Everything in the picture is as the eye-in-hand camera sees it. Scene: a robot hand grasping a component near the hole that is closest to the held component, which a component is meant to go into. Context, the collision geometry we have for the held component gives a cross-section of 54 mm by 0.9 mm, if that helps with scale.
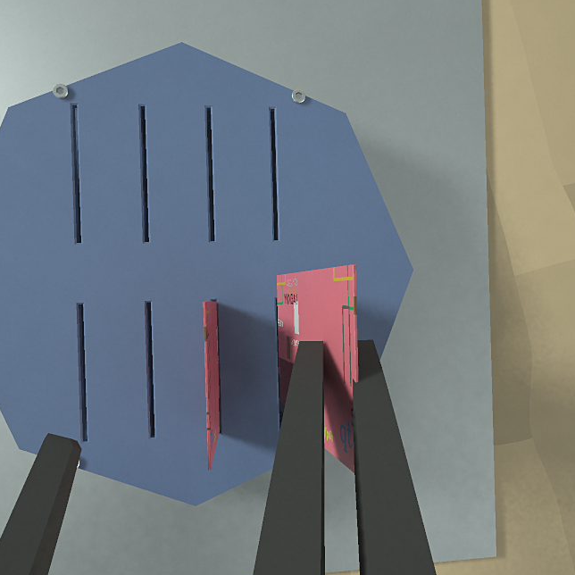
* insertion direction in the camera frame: [-0.14, 0.00, 0.99]
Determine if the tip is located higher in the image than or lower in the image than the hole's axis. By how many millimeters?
9.7 mm higher
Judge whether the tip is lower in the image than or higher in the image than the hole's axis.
higher
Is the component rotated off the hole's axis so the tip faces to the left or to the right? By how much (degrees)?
10 degrees left
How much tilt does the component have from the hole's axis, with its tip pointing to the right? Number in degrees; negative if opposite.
-10
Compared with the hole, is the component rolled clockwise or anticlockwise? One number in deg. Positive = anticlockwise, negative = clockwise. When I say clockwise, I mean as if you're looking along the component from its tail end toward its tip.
0
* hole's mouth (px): [279, 364]
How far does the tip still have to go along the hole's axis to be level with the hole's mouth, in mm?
Can't tell exactly when looking along the axis: roughly 0 to 19 mm. A look from the side would settle it.
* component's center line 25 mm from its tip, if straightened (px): [283, 348]
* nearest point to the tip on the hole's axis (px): [281, 367]
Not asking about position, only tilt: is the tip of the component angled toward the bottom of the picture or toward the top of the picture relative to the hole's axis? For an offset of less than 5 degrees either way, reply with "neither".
neither
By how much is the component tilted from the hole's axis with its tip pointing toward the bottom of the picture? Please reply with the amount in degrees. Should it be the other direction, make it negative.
-1
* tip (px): [279, 342]
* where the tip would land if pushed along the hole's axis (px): [278, 341]
